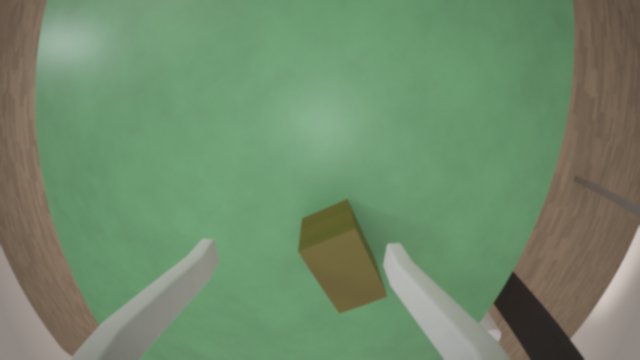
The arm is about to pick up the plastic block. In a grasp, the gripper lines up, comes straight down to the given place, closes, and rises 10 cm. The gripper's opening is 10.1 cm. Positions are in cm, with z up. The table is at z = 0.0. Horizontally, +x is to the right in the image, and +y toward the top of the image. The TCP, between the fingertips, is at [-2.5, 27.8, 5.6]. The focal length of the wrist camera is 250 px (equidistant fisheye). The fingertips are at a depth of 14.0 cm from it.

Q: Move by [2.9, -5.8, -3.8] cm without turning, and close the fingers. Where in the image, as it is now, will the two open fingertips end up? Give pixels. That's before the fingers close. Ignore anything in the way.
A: [279, 283] and [398, 281]

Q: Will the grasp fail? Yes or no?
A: Yes

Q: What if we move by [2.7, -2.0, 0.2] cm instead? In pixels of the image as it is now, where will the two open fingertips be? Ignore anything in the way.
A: [263, 281] and [420, 279]

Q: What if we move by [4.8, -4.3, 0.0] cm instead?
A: [298, 304] and [438, 296]

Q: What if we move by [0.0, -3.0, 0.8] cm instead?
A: [223, 295] and [381, 299]

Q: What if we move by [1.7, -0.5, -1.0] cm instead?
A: [248, 250] and [404, 251]

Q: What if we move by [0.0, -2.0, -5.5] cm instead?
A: [243, 233] and [366, 235]

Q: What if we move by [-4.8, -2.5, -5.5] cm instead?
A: [194, 235] and [308, 241]
